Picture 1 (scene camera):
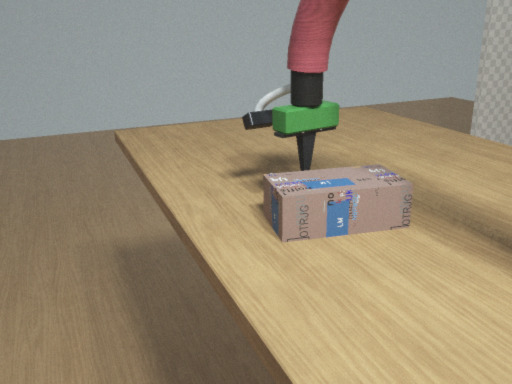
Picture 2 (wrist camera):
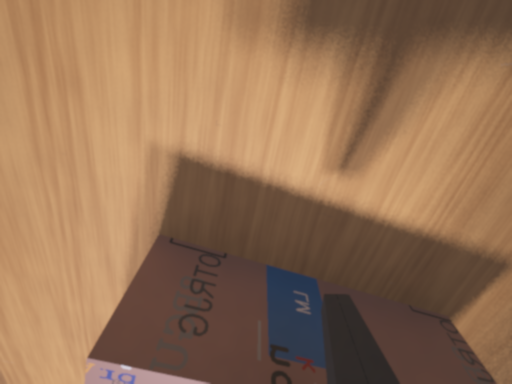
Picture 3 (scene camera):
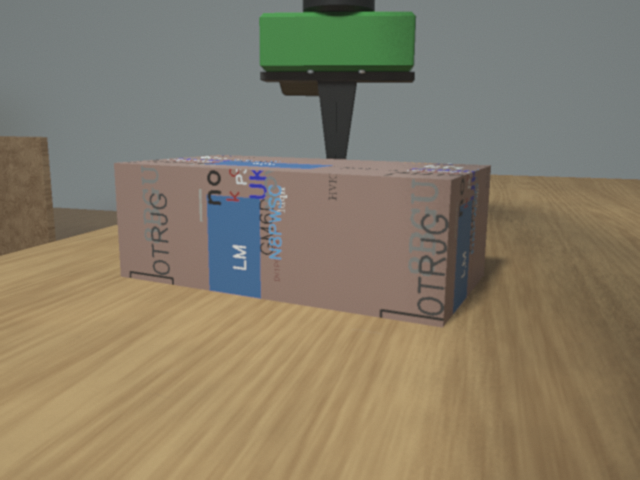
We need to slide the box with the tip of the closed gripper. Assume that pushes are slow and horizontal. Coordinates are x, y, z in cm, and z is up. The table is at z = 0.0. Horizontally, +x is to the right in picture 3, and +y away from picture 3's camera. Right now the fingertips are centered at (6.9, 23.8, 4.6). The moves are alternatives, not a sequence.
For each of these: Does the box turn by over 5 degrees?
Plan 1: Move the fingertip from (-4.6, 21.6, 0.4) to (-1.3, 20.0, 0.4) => No.
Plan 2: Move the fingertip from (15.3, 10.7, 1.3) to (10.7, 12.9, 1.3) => No.
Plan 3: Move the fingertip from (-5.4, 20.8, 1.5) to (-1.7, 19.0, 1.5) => No.
